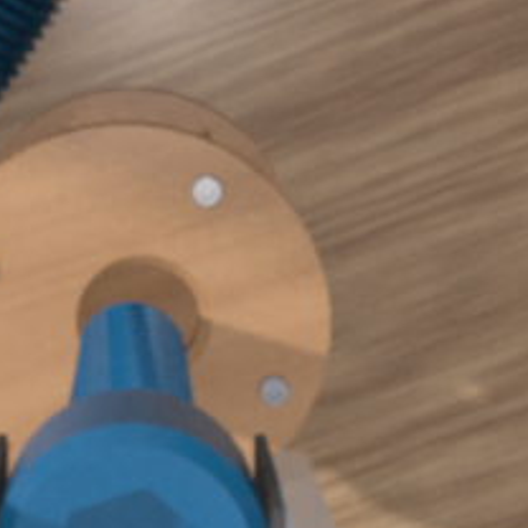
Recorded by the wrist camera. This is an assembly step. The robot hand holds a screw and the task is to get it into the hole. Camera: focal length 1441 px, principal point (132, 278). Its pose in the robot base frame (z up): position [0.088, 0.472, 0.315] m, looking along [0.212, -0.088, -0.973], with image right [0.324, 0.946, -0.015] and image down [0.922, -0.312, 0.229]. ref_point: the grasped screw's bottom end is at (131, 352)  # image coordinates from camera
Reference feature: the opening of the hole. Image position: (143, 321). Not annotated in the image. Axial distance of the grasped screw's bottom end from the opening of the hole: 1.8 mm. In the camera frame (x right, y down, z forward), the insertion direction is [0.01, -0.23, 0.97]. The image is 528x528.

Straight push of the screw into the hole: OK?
Not yet. Swing the screw's back end 3.4° away from the viewer, pivoting on its tip. Shift the screw 0.19 cm to the right and 0.55 cm toward the viewer. Then slide it straight in.

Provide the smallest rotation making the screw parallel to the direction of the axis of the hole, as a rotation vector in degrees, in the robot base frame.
[2, 3, 0]

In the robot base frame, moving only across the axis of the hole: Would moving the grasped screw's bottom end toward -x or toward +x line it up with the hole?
-x

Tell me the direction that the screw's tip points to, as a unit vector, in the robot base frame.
[0.05, -0.03, -1.00]

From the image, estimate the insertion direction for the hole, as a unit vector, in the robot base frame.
[0.00, 0.00, -1.00]

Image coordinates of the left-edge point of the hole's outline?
(87, 319)

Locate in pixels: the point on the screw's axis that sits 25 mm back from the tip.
(131, 386)

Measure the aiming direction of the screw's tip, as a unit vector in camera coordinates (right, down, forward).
[0.00, -0.17, 0.99]

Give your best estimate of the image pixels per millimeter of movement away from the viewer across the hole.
5.3

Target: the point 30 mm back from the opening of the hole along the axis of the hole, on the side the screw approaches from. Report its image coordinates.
(142, 369)

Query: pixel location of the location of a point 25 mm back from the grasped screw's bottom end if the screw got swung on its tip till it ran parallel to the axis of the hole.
(129, 395)

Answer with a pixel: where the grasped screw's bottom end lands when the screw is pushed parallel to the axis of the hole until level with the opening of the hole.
(131, 350)

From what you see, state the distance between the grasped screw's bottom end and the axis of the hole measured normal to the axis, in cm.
0.58
